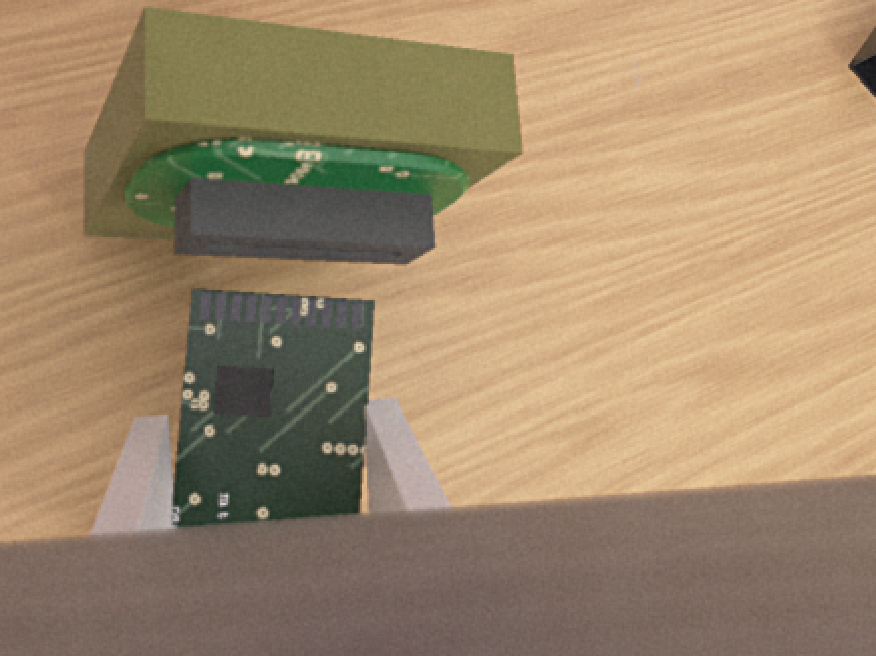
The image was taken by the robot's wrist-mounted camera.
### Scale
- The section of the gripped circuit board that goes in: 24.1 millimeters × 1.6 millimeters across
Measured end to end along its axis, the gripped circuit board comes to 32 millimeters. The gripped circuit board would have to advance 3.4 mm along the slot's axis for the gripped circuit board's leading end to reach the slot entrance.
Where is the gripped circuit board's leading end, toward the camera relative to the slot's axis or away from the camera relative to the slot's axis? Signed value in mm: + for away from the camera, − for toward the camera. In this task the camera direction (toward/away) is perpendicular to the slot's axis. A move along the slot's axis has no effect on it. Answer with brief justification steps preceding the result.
Leading end at (283, 294), slot at (306, 250)
Gap along the axis ≈ 3.4 mm
Pushed straight in, it lands at (282, 269)
Its miss has a component of 17.6 px away from the camera
Scale that way ≈ 1.94 px/mm
Offset = 17.6 / 1.94 = 9.1 mm
Final answer: 9.1
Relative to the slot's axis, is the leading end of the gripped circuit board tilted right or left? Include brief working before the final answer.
Leading end at (283, 294)
20 mm back along its center line: (271, 448)
If it were straight, that would be at (289, 448)
The difference has a component of 18.7 px left
At about 7.83 px/mm, that's 18.7 / 7.83 = 2.4 mm
Its back end leans asin(2.4 / 20) = 7° that way, so its leading end points right
Final answer: Right
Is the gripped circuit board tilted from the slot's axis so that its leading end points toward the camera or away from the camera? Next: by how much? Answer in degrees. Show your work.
If it were straight, the gripped circuit board would be seen about 77° from end-on
It's seen about 82° from end-on
Its back end leans 82 - 77 = 5° away from the camera, so its leading end points toward the camera
Final answer: Toward, 5°
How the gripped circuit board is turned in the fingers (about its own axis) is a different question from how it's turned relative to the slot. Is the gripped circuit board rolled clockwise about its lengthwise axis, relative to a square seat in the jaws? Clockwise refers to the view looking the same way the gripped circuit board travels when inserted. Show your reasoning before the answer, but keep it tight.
Across its leading end, its midline runs from (193, 289) to (374, 300)
Square in the fingers, that would run from (192, 287) to (374, 301)
So it's rolled about 5° counterclockwise
Final answer: No
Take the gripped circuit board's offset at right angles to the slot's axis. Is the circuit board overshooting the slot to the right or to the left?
left
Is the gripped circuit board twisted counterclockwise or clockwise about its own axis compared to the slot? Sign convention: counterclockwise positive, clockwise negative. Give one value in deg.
23
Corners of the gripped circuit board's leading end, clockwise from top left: (192, 288), (374, 299), (374, 301), (194, 289)
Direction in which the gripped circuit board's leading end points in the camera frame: [0.07, -0.98, 0.17]
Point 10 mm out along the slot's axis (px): (310, 329)
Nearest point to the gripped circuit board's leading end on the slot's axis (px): (308, 277)
